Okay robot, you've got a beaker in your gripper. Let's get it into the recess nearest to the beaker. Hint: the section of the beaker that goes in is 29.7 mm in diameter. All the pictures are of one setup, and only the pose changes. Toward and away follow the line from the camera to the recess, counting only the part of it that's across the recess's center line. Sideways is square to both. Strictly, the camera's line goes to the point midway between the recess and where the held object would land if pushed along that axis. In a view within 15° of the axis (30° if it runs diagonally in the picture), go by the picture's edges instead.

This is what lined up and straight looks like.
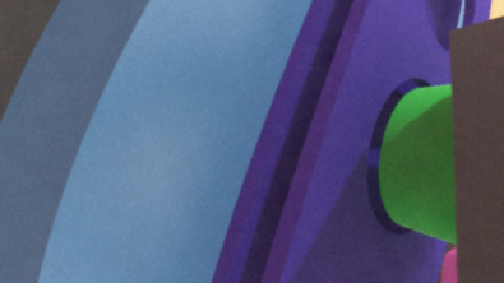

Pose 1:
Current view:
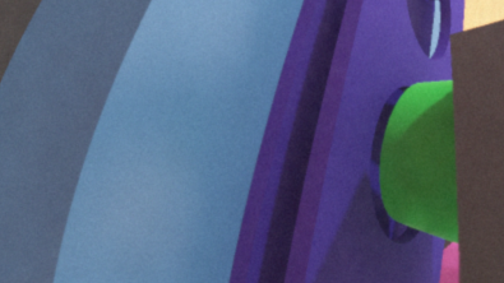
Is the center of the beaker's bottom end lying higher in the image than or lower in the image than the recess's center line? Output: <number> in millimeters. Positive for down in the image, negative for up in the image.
-3
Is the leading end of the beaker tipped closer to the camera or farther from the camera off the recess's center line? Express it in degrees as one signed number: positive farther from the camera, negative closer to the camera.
2
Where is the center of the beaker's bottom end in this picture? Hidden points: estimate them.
(416, 153)
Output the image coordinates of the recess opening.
(409, 165)
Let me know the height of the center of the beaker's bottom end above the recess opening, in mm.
2 mm

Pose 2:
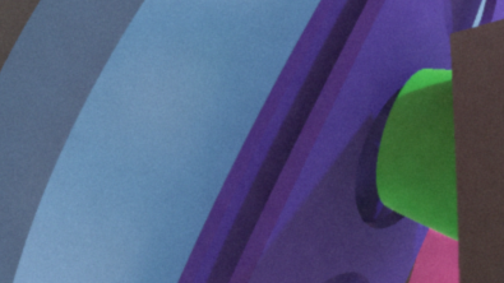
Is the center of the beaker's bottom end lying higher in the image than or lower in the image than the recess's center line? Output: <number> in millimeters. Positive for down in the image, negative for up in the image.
-4
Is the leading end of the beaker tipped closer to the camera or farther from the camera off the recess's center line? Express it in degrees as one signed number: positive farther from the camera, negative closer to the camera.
-6
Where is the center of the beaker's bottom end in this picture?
(413, 139)
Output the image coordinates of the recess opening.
(406, 155)
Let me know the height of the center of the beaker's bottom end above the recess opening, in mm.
2 mm

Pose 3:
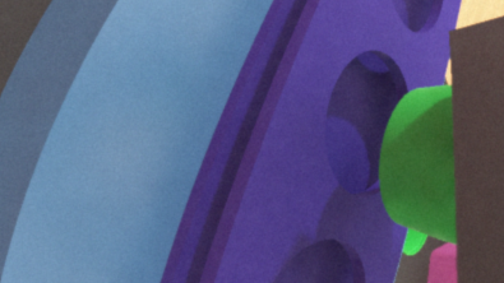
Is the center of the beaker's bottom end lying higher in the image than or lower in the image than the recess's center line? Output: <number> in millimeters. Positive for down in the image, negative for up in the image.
6
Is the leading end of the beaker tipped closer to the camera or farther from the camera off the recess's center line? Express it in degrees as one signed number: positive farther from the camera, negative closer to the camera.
0
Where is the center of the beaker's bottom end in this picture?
(418, 157)
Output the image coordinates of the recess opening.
(374, 124)
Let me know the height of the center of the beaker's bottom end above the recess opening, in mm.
12 mm

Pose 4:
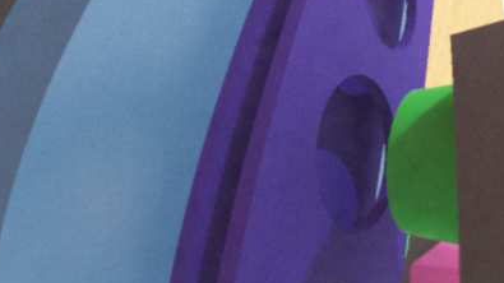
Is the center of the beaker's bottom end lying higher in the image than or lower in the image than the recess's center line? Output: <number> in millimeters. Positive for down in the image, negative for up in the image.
1
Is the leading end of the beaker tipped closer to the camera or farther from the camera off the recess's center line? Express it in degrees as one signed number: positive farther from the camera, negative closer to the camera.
-2
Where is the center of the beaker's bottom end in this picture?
(416, 161)
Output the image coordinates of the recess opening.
(363, 154)
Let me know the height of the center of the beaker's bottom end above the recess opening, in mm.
11 mm

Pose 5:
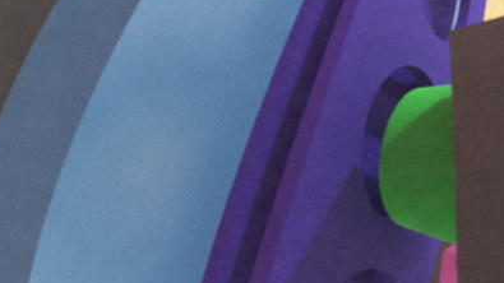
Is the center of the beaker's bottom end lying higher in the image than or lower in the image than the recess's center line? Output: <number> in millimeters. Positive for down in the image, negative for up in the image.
3
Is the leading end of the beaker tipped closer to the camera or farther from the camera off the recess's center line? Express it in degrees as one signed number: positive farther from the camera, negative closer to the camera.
0
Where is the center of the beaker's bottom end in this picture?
(418, 157)
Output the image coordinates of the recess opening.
(408, 143)
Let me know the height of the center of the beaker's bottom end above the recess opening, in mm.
3 mm

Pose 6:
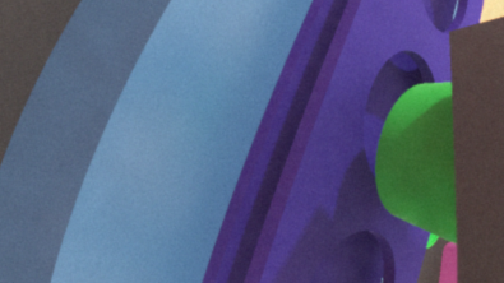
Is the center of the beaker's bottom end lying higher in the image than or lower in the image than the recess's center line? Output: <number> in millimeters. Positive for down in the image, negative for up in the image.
7
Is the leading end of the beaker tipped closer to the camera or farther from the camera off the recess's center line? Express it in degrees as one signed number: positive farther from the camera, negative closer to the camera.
3
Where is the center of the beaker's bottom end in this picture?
(419, 151)
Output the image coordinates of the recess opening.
(406, 120)
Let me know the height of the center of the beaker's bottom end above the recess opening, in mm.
8 mm

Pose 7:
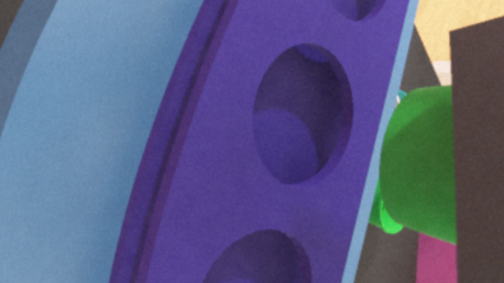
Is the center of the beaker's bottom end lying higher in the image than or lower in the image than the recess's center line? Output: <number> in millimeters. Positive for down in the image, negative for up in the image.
6
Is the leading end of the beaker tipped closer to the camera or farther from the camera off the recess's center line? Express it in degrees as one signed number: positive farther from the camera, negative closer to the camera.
0
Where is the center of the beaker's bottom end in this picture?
(418, 157)
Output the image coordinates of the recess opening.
(309, 116)
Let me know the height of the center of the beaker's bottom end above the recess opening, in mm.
25 mm
